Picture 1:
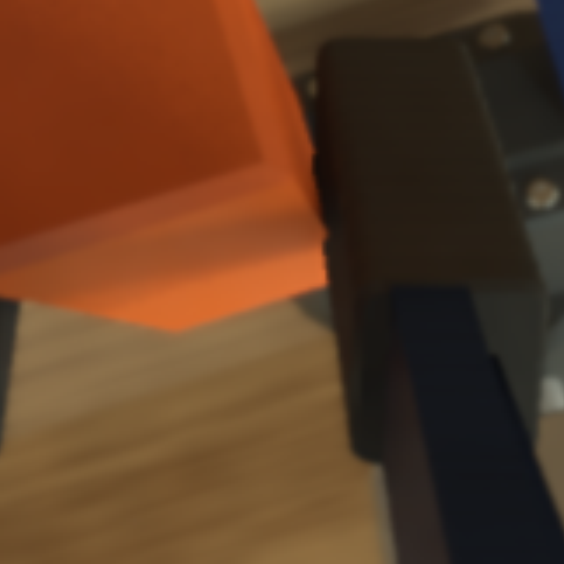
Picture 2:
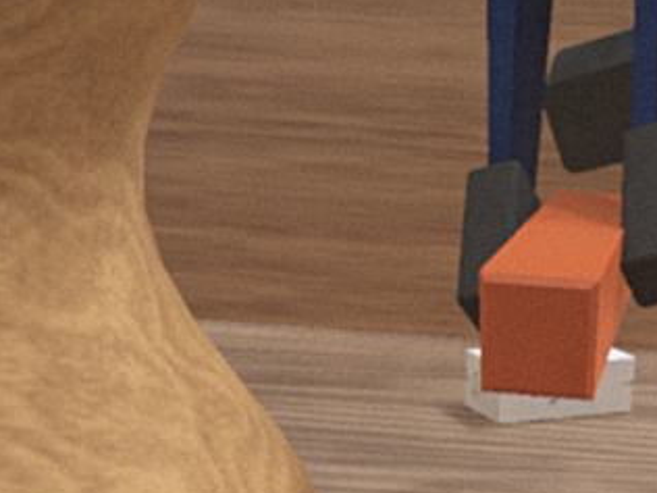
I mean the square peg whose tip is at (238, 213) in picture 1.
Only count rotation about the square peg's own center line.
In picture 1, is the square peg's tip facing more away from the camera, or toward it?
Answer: away

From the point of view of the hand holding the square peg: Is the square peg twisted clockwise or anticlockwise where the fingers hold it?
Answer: anticlockwise
